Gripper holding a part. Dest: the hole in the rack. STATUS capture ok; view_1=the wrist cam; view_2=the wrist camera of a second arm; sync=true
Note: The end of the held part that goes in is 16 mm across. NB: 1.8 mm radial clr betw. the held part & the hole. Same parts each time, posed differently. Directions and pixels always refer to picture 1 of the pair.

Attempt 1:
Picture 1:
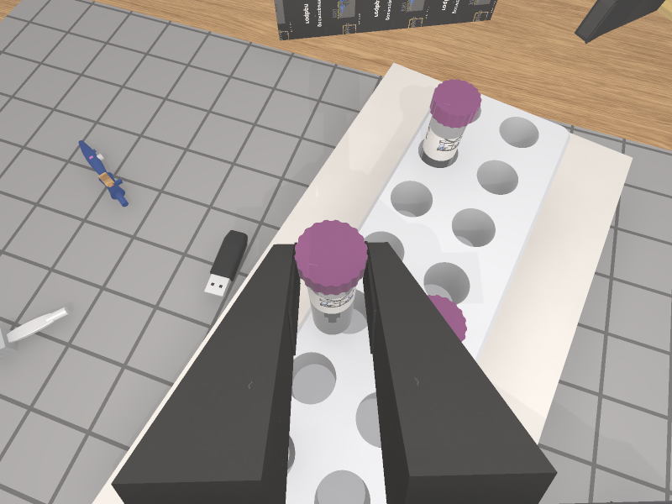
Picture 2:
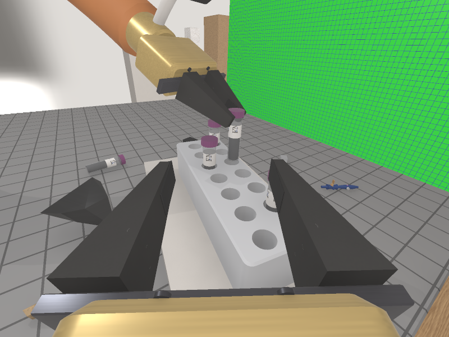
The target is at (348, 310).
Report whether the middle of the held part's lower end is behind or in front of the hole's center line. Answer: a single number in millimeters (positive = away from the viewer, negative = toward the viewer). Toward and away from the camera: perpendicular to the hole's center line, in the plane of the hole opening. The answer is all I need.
-3
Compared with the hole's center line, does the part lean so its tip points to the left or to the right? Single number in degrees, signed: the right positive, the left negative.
0
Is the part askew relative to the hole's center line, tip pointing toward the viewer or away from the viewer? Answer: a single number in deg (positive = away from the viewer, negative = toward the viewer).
0
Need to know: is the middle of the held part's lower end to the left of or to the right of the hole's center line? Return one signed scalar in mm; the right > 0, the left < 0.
-7
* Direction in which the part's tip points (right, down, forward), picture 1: [0.00, 0.41, 0.91]

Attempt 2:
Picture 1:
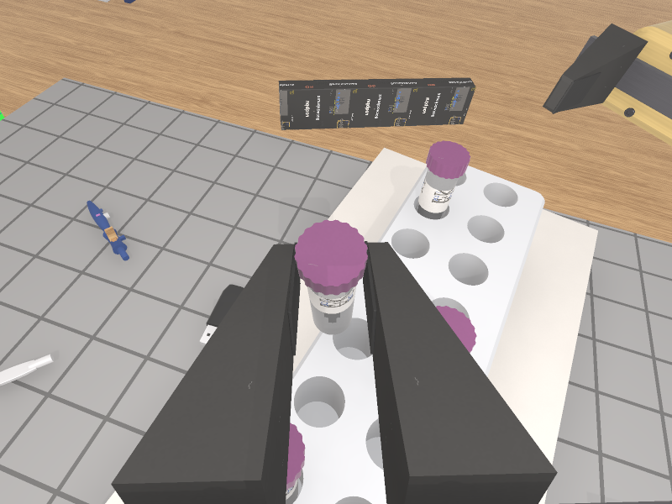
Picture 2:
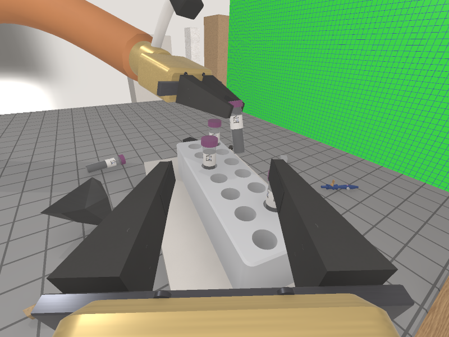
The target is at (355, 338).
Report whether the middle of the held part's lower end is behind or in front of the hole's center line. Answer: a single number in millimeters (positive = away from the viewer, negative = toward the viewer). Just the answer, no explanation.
2
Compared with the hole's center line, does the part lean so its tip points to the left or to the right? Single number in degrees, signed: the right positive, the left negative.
1
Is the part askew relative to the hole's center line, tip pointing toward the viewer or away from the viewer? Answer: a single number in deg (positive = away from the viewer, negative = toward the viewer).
15
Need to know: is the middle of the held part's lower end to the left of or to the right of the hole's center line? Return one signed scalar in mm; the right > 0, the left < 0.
-11
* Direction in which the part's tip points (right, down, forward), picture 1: [0.00, 0.41, 0.91]
